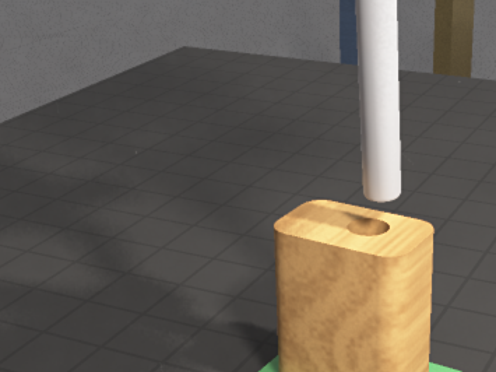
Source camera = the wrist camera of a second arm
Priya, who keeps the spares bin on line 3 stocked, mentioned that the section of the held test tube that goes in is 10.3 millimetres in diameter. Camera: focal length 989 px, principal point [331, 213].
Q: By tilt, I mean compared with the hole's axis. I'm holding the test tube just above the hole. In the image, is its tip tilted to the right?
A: Yes
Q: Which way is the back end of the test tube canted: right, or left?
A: It's canted left.
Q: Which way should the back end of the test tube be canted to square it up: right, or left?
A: It should be canted right.
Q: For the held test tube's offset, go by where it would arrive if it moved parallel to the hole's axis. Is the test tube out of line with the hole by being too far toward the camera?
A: Yes
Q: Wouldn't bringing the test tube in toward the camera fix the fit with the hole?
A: No
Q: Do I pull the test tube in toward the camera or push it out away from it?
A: Push it out away from the camera, 1.8 mm.
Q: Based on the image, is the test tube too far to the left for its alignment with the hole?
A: No
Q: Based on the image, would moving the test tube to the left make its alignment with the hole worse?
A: No
